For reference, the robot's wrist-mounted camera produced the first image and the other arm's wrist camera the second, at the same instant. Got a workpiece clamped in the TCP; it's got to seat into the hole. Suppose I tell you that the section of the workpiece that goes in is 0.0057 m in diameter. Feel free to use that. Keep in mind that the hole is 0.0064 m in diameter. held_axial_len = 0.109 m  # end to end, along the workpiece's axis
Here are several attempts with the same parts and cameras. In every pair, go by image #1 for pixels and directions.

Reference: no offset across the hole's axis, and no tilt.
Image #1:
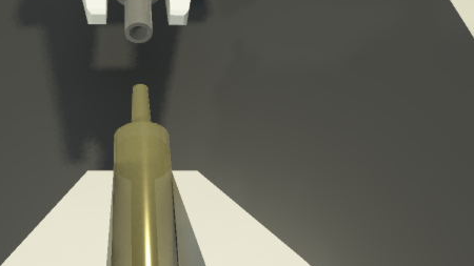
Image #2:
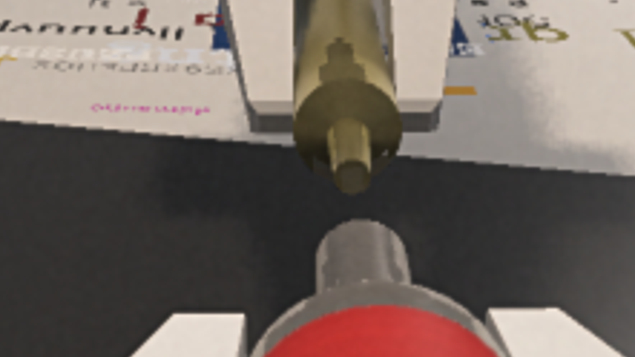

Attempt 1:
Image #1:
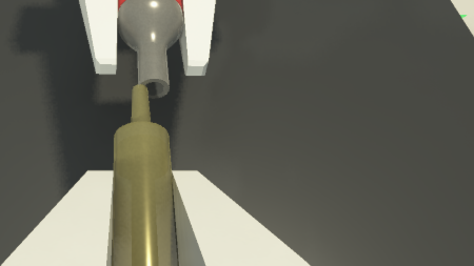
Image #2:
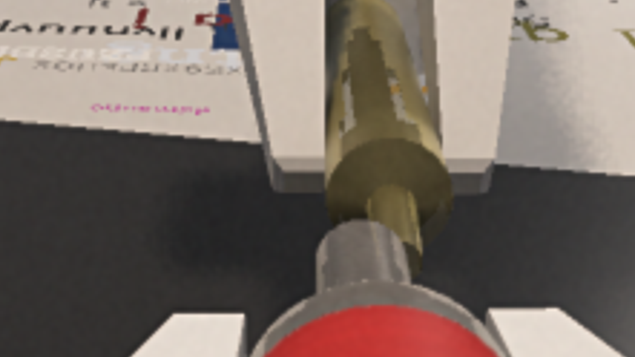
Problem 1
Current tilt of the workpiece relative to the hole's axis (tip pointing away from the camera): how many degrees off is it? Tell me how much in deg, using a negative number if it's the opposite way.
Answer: 0

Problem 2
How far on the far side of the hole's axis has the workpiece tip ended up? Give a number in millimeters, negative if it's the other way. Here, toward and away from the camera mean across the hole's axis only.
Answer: -0.2

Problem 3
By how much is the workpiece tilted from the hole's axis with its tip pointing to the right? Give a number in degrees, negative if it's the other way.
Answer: 0

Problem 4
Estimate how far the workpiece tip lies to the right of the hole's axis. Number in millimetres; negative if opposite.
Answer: -4.1

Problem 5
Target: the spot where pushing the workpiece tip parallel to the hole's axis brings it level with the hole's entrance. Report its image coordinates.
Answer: [140, 88]

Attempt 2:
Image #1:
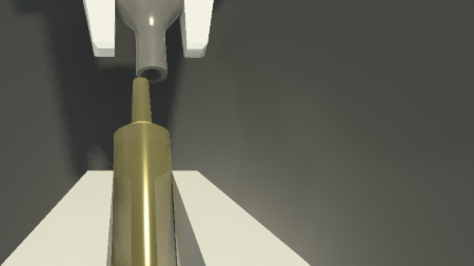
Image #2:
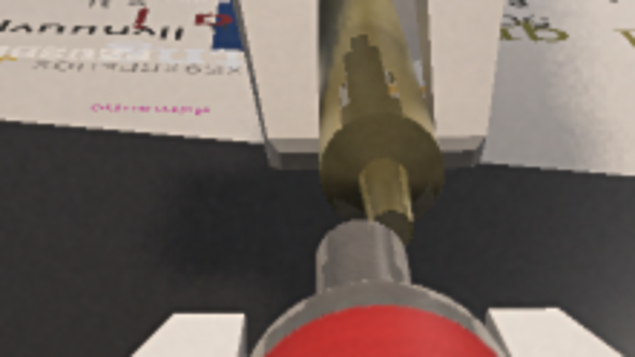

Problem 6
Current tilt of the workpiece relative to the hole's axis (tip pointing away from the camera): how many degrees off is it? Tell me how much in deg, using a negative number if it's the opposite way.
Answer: 0

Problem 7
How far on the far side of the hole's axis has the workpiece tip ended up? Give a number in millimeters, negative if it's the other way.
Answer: -2.1

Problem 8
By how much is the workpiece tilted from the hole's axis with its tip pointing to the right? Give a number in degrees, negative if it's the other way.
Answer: 0

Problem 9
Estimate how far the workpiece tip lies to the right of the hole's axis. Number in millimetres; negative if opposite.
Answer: -3.3

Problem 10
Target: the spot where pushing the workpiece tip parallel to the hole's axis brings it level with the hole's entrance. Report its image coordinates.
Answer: [140, 71]

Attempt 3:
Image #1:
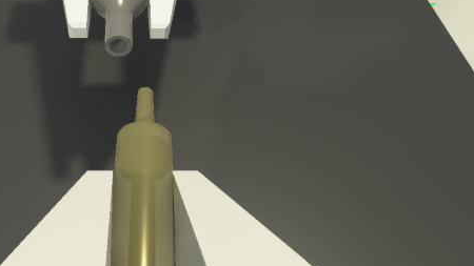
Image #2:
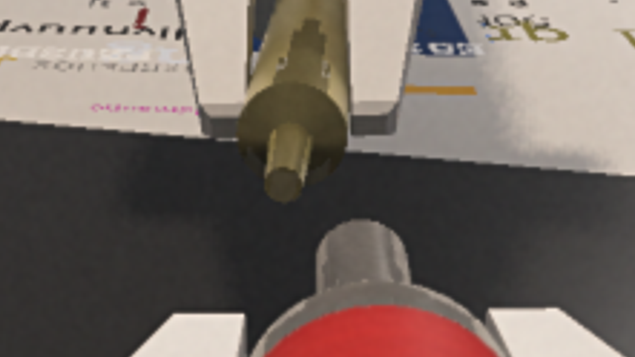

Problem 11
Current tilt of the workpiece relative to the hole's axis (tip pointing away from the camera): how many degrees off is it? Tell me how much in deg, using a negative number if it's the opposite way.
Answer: 1

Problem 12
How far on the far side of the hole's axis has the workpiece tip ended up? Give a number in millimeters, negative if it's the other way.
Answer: -0.1

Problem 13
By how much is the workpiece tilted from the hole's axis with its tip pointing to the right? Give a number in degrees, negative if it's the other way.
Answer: 3

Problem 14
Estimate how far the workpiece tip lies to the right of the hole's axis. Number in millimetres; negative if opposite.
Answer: 8.4

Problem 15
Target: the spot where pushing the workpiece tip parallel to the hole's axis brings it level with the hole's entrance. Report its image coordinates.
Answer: [143, 45]

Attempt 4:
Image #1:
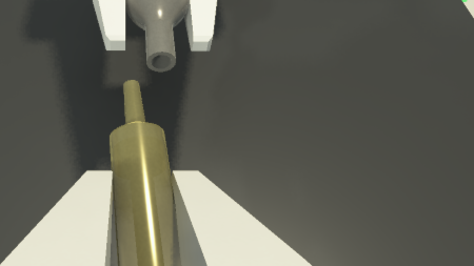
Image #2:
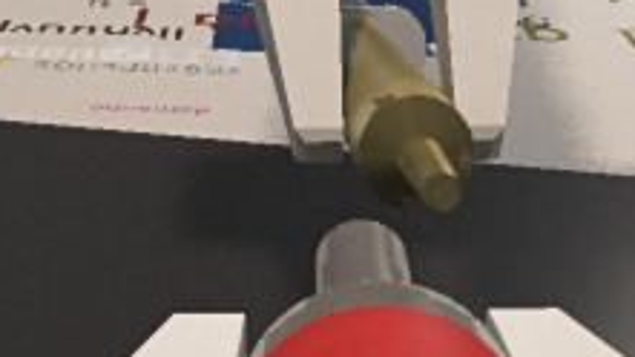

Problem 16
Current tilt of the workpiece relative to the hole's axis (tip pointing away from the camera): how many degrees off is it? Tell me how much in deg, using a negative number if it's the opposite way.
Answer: -5

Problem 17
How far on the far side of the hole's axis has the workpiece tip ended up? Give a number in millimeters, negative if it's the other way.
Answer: -3.5

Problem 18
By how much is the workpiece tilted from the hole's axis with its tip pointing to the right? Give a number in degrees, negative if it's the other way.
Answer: -4

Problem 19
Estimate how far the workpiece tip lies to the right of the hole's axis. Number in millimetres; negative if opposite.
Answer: -9.4

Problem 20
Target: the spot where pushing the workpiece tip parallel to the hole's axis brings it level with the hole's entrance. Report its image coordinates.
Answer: [131, 55]

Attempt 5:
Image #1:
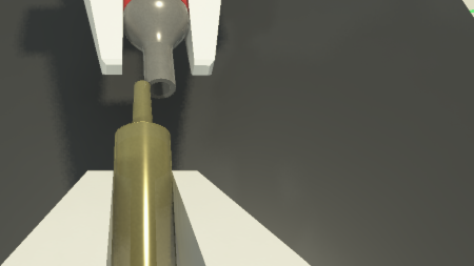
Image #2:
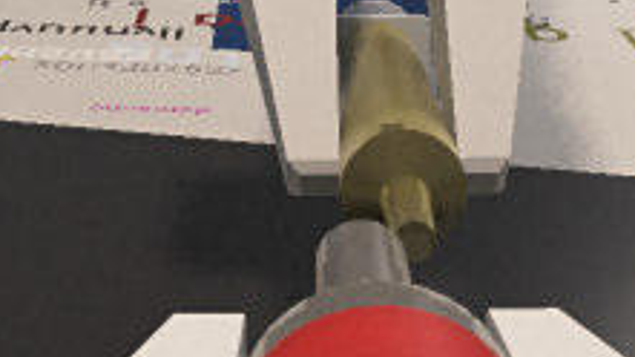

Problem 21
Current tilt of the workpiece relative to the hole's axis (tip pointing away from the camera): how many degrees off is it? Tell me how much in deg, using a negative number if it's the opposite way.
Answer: -4

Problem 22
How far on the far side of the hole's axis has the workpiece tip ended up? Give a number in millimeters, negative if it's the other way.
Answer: -2.5

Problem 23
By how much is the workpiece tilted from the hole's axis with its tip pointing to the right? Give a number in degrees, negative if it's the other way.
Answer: 1

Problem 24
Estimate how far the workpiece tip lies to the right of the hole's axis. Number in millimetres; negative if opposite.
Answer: -5.3

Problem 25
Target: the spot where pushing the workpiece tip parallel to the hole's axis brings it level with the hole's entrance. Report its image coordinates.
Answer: [142, 84]
